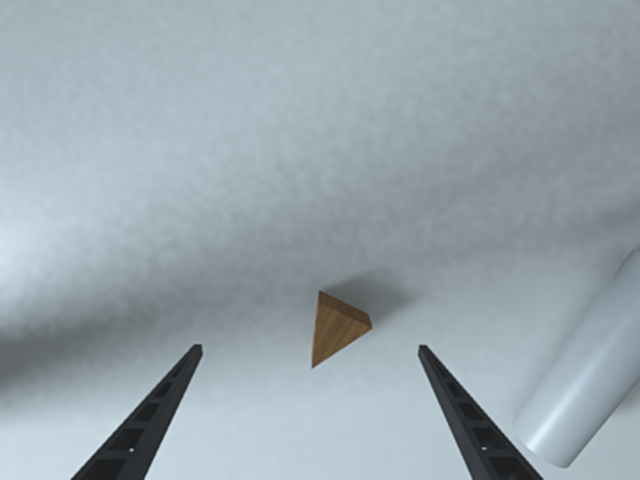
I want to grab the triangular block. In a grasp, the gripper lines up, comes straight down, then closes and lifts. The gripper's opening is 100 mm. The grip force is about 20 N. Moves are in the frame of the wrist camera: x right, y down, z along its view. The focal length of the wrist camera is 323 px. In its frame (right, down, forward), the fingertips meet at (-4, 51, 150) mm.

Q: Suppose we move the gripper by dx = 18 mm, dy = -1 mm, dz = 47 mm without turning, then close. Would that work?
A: Yes
